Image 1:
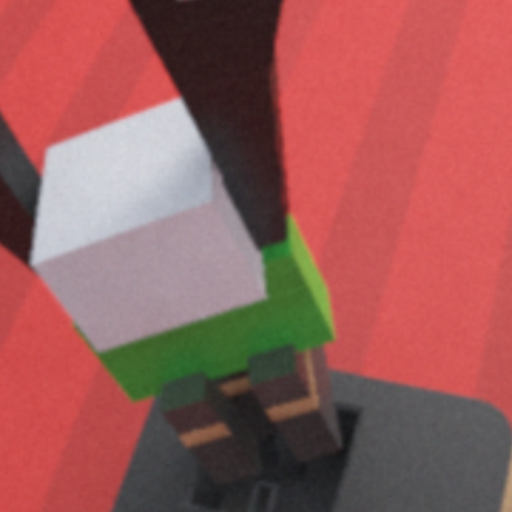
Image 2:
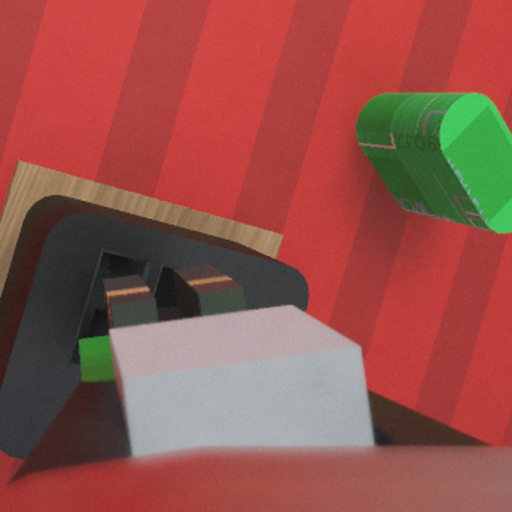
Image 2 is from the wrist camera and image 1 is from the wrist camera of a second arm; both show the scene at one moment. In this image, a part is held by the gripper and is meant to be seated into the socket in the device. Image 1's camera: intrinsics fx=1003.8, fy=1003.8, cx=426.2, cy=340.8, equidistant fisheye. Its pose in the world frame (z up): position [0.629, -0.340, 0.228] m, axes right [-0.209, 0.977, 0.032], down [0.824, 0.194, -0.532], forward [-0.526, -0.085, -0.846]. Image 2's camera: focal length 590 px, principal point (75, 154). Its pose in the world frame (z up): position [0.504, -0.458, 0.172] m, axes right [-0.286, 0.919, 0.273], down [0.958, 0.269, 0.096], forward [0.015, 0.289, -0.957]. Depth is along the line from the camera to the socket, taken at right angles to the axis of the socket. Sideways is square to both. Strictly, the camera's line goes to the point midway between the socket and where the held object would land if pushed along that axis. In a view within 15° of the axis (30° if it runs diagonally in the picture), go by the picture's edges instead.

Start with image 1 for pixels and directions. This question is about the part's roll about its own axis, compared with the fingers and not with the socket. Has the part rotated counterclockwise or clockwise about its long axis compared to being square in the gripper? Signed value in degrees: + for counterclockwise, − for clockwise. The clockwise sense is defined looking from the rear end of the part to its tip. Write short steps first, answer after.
Across its tip, its midline runs from (219, 434) to (331, 400)
Square in the fingers, that would run from (219, 427) to (332, 407)
So it's rolled about 8° counterclockwise
So: 8

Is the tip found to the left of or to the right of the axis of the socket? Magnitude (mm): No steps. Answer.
1.6 mm right

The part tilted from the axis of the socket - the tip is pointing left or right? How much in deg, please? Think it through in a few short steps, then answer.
Tip at (274, 417)
50 mm back along its center line: (175, 259)
If it were straight, that would be at (245, 276)
The difference has a component of 66.9 px left
At about 5.9 px/mm, that's 66.9 / 5.9 = 11.3 mm
Its rear end leans asin(11.3 / 50) = 13° that way, so its tip points right
So: 13 degrees right

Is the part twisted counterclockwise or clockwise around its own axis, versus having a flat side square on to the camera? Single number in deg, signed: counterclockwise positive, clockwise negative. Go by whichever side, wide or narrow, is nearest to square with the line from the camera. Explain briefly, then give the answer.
Across its tip, its midline runs from (219, 434) to (331, 400)
Square to the camera, that would run from (224, 450) to (325, 385)
So it's rolled about 21° clockwise
So: -21

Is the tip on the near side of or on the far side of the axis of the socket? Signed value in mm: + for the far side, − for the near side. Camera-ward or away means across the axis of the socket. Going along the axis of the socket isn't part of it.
2.9

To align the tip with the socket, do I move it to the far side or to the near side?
Near side

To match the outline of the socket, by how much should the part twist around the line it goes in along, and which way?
Clockwise, 24°.

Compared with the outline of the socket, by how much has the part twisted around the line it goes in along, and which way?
Anticlockwise, 24°.

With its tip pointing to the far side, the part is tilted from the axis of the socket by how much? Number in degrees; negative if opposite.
-10

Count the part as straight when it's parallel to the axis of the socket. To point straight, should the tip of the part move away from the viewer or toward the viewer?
away
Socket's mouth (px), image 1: (275, 456)
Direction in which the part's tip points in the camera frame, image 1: [0.23, 0.60, 0.77]
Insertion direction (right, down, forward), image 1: [-0.03, 0.53, 0.85]
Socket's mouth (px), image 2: (139, 320)
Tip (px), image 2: (162, 325)
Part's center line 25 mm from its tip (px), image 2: (182, 357)
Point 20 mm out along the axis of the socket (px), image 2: (172, 351)
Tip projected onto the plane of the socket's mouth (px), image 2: (143, 308)
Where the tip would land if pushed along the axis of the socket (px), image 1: (280, 443)
